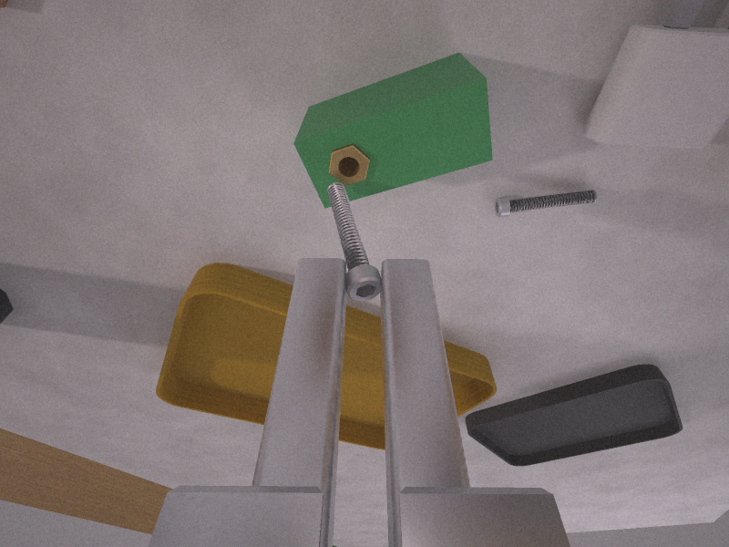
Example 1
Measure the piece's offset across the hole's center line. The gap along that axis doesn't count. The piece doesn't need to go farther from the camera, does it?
No, it doesn't.
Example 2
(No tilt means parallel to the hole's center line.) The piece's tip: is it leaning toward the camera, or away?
toward
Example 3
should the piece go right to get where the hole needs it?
yes
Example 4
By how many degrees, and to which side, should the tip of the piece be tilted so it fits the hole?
14° to the right
